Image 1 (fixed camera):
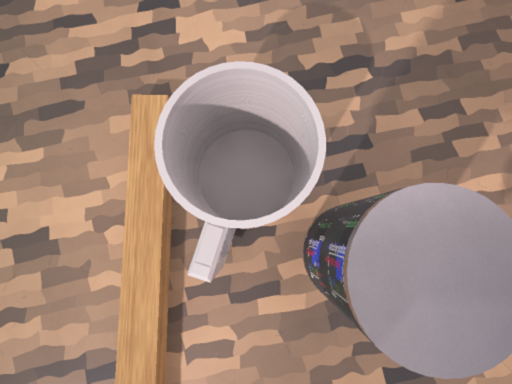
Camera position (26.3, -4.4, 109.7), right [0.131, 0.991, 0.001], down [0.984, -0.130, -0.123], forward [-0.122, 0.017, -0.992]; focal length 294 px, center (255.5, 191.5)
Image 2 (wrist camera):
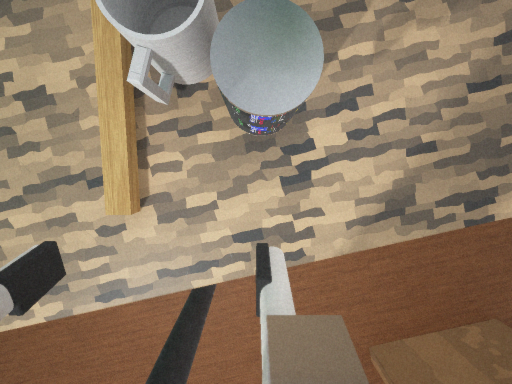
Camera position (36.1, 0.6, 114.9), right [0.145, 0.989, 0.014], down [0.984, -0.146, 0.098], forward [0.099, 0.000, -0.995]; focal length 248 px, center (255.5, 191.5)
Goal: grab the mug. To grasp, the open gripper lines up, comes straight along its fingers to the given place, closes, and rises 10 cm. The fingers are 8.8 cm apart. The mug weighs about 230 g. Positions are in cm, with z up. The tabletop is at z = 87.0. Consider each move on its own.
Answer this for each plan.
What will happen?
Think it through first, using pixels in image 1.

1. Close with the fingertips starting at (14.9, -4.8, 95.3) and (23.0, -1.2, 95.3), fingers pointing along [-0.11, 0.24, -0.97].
Open fingertips: (220, 15) and (310, 152)
Their height above the table: 8.3 cm
Way in: a finger hits the mug at (311, 175).
Answer: A finger hits the mug on the way in.

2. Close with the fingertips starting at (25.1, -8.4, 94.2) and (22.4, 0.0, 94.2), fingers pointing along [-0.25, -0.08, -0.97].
Open fingertips: (176, 215) and (325, 145)
Their height above the table: 7.2 cm
Way in: clear.
The fingers overlap it by 2.4 cm from their tips.
Width at the pads: 7.7 cm
Once gripped, the pads press on it about 10° from head-on.
Weight: about 230 g
Center of mass: (241, 174)
The pads can hold that.
Answer: It's held firmly, and lifts cleanly.

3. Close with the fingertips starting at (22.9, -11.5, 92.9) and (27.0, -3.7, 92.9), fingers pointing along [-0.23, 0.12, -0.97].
Open fingertips: (125, 184) and (268, 238)
Their height above the table: 5.9 cm
Way in: clear.
The fingers overlap it by 3.4 cm from their tips.
Width at the pads: 1.2 cm
Once gripped, the pads press on it head-on.
Weight: about 230 g
Center of mass: (241, 174)
The pads can hold that.
Answer: It's held firmly, and lifts cleanly.
